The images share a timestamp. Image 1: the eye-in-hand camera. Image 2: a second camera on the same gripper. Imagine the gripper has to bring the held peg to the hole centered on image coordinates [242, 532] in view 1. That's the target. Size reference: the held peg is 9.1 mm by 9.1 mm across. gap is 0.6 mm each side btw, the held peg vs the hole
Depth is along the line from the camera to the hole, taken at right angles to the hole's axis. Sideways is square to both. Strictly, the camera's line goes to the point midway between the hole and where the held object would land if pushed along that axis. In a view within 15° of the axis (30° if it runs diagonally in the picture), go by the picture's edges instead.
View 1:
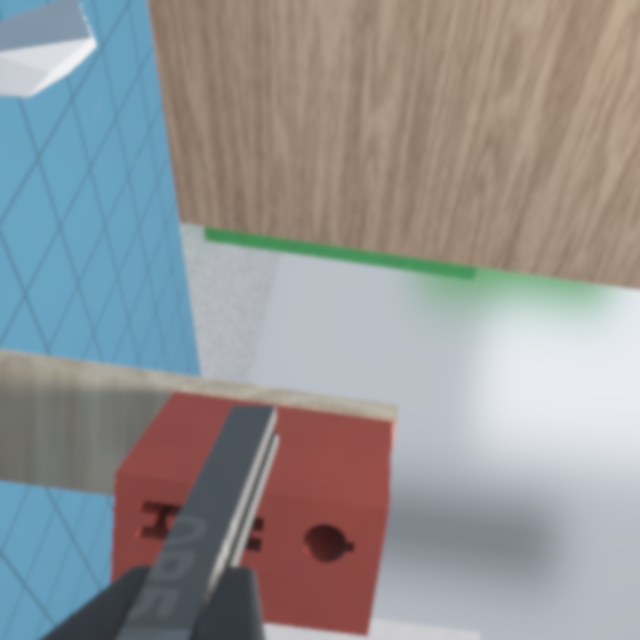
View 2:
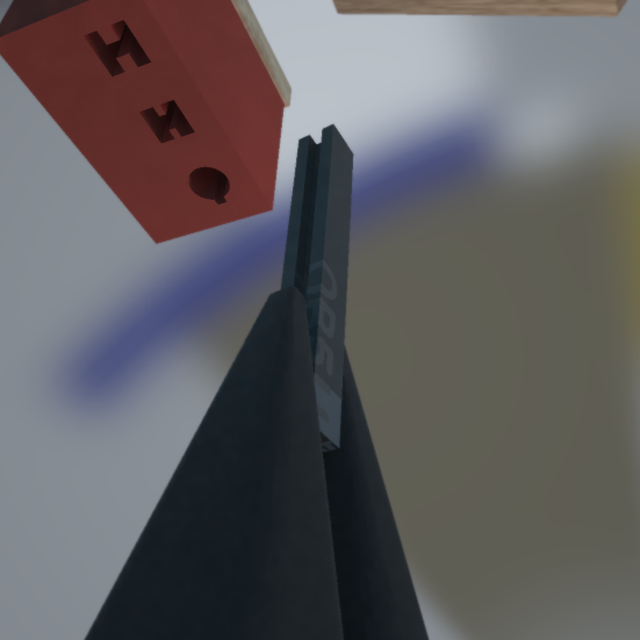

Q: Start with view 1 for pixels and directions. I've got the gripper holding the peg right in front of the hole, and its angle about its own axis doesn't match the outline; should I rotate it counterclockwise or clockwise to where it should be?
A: Rotate it 8° clockwise.
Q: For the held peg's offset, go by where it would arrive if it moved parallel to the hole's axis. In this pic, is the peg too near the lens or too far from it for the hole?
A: Too near
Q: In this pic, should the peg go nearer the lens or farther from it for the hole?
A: Farther
